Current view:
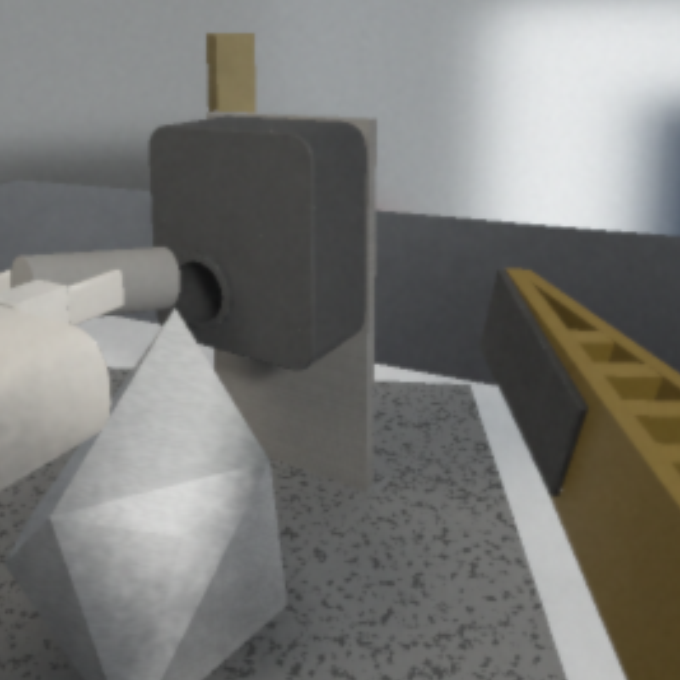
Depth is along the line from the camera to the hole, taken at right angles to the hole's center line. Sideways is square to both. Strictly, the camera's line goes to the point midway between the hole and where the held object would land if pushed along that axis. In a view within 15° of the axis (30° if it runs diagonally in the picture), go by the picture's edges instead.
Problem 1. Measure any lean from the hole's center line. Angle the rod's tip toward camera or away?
away

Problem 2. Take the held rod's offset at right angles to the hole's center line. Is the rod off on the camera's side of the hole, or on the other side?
the other side

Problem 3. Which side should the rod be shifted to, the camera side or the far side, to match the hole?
The camera side, 4.7 mm.

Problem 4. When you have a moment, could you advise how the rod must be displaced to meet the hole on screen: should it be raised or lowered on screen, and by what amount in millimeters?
Lowered, 10.8 mm

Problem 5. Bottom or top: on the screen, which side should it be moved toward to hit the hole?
bottom

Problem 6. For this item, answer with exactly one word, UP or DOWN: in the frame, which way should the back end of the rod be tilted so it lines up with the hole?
DOWN

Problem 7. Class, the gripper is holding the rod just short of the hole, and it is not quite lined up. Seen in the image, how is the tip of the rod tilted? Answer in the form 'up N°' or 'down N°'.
down 14°
